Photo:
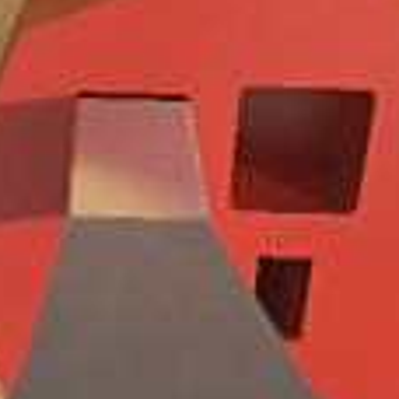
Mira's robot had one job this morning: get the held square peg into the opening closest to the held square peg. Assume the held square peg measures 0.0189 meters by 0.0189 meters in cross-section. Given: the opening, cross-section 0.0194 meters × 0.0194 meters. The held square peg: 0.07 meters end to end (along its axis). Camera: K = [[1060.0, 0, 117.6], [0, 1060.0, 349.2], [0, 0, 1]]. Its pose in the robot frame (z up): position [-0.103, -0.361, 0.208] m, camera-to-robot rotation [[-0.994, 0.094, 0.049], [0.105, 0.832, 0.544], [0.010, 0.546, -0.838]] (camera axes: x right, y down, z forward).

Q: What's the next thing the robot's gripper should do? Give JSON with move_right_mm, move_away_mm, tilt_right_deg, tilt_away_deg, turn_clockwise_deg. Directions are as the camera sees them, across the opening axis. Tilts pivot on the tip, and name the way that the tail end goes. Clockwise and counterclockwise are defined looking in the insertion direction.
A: {"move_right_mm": 0.0, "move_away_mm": 0.0, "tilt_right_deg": 0, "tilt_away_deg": 0, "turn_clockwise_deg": 0}
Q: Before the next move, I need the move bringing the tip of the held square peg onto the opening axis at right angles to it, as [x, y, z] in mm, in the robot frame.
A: [0.0, 0.0, 0.0]
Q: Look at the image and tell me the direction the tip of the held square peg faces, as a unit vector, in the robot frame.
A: [0.00, -0.01, -1.00]
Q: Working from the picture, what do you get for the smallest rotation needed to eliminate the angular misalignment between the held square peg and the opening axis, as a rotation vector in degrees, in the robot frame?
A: [0, 0, 0]
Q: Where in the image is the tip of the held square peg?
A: [130, 153]
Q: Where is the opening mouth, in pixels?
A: [130, 147]
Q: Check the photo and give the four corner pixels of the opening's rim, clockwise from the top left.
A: [74, 91], [190, 94], [182, 200], [73, 197]
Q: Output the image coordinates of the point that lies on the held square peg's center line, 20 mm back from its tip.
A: [132, 204]
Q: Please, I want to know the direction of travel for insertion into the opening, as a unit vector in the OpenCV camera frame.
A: [-0.01, -0.55, 0.84]
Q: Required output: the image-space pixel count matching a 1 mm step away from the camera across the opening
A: 5.5
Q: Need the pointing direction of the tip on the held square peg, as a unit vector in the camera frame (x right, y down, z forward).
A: [-0.01, -0.55, 0.83]
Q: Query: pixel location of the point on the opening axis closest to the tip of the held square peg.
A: [130, 153]
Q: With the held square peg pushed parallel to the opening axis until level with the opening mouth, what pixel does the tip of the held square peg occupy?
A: [130, 147]
